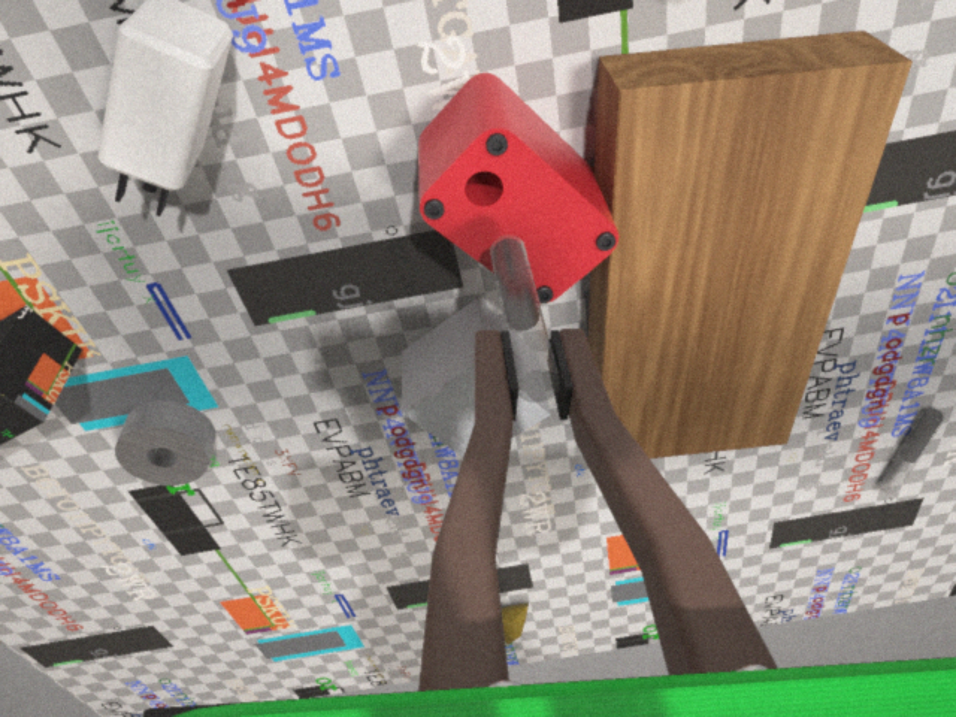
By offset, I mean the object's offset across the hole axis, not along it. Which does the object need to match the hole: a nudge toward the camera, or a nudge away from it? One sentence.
It needs a nudge toward the camera.
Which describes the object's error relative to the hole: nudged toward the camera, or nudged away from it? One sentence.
It's nudged away from the camera.
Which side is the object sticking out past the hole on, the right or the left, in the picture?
right
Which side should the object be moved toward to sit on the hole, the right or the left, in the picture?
left
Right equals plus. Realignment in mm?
-3.8 mm
